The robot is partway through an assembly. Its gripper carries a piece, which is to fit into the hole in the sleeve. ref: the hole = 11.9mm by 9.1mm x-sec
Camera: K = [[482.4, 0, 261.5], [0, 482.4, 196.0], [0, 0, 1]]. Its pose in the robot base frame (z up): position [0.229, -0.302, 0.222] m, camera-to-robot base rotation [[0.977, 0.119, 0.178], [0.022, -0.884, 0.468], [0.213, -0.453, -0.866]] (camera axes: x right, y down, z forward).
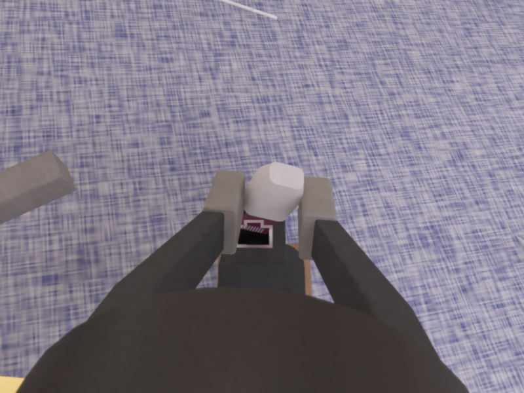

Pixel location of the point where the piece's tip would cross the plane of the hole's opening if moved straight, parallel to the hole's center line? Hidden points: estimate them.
(251, 235)
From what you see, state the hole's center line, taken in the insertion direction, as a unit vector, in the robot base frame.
[0.21, 0.00, -0.98]
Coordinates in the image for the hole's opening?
(253, 236)
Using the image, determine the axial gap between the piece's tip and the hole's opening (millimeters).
11.8
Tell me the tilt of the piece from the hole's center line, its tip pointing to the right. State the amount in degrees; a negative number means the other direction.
-19
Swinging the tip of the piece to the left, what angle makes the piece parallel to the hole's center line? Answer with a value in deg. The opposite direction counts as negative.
-19
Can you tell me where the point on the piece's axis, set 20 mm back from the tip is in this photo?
(270, 197)
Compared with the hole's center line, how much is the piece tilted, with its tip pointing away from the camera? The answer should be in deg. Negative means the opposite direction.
-1
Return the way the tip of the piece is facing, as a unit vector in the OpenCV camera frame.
[-0.33, 0.46, 0.82]
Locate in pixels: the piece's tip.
(251, 222)
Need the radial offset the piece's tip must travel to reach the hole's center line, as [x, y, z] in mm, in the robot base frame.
[0.7, -0.2, 0.1]
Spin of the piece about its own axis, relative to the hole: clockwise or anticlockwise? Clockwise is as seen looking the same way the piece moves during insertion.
clockwise
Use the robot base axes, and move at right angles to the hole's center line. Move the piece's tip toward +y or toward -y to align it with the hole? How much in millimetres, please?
0.2 mm -y
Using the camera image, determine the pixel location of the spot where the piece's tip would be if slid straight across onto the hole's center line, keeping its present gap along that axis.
(253, 223)
